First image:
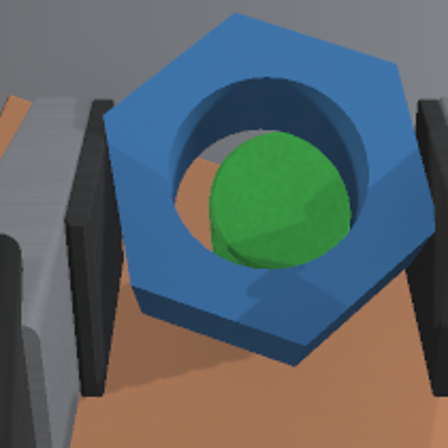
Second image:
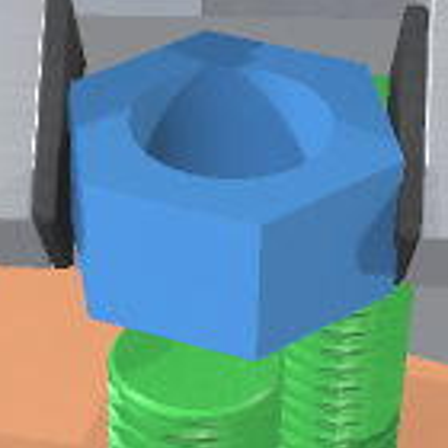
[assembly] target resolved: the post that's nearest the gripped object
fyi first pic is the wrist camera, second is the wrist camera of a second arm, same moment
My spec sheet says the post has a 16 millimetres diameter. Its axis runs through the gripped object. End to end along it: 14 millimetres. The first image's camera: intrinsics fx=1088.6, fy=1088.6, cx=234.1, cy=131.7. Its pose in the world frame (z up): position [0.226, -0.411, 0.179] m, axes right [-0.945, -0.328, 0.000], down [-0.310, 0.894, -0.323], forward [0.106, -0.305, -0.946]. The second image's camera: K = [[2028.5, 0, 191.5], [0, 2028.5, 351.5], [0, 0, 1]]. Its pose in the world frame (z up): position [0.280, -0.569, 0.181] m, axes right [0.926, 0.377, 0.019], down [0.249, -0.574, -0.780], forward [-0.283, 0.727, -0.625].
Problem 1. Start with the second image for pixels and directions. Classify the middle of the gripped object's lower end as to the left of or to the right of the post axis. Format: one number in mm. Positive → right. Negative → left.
2
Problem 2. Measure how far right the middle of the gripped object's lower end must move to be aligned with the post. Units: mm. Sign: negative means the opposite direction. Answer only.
-2
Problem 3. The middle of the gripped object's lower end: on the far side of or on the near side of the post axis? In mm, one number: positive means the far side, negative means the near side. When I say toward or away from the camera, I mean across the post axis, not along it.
3
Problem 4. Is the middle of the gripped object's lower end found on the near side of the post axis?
no
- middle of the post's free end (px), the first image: (283, 200)
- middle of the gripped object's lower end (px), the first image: (262, 212)
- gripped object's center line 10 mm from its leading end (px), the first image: (266, 182)
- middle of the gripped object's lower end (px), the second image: (228, 255)
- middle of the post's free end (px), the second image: (196, 355)
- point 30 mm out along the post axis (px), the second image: (204, 55)
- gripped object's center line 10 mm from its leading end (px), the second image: (230, 158)
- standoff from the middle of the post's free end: 8 mm
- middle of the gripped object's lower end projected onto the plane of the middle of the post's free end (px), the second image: (225, 332)
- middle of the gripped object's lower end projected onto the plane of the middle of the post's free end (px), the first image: (260, 233)
